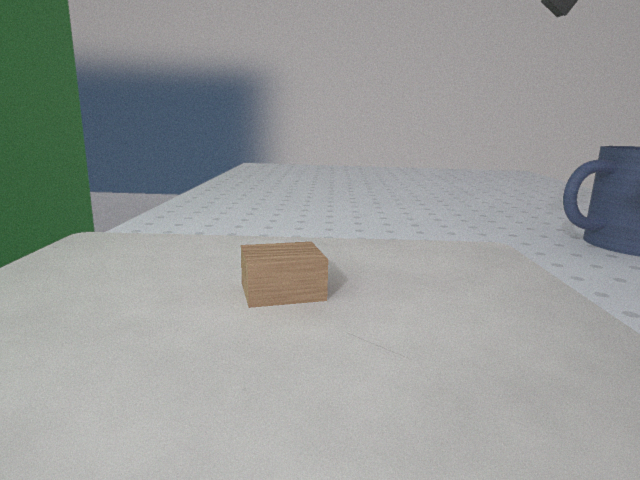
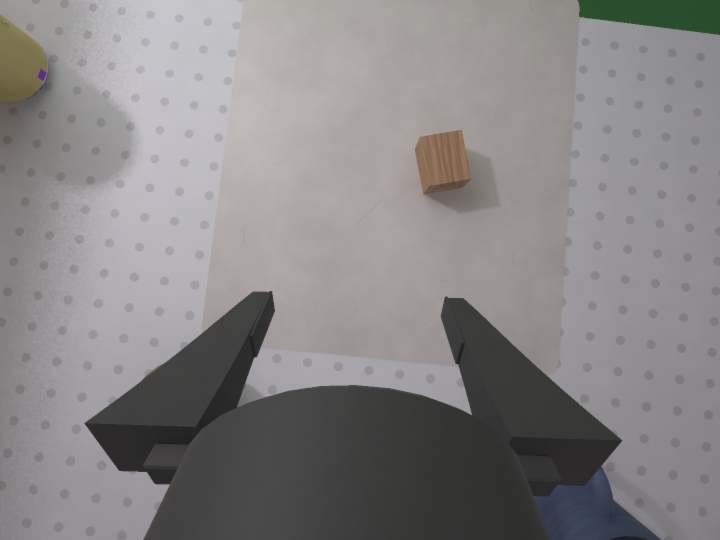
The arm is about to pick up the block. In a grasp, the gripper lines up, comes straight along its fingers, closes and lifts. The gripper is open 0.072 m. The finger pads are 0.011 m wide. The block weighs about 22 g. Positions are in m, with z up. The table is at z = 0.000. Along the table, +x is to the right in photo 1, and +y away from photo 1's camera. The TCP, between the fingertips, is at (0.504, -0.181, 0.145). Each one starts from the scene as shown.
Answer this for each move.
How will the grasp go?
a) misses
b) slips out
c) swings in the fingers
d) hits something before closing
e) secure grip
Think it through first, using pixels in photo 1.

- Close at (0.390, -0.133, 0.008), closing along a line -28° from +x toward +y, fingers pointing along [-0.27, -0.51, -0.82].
Open fingertips: (242, 276) and (358, 302)
Their height above the table: 0.008 m
Way in: a finger hits the block at (253, 244).
Answer: d

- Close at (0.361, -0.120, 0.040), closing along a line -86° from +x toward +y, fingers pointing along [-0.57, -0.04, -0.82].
Open fingertips: (251, 210) and (238, 242)
Their height above the table: 0.040 m
Way in: clear.
Between the pads: nothing. They close 0.015 m short of it.
Answer: a

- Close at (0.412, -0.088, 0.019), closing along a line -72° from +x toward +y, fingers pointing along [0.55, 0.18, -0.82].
Open fingertips: (318, 232) and (358, 265)
Their height above the table: 0.019 m
Way in: clear.
Between the pads: nothing. They close 0.005 m to the side of it.
Answer: a

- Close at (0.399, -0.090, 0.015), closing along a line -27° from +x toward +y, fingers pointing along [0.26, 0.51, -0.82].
Open fingertips: (267, 244) and (369, 262)
Their height above the table: 0.015 m
Way in: clear.
The fingers overlap it by 0.015 m from their tips.
They meet a corner or a slope.
That's too steep for friction to hold.
Answer: b

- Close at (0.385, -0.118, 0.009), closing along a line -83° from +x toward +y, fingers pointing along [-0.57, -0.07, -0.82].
Open fingertips: (285, 257) and (293, 302)
Their height above the table: 0.009 m
Way in: clear.
The fingers overlap it by 0.022 m from their tips.
Width at the pads: 0.038 m
Once gripped, the pads press on it head-on.
Weight: about 22 g
Center of mass: (282, 272)
The pads can hold that.
Answer: e
